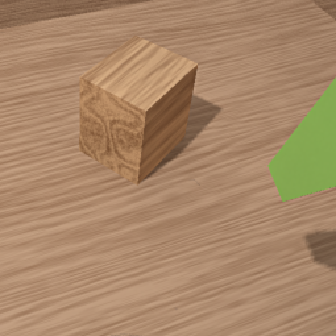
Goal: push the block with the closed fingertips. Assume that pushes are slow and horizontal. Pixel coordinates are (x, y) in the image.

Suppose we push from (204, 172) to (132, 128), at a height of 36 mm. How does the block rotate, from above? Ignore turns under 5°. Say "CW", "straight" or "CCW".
CW
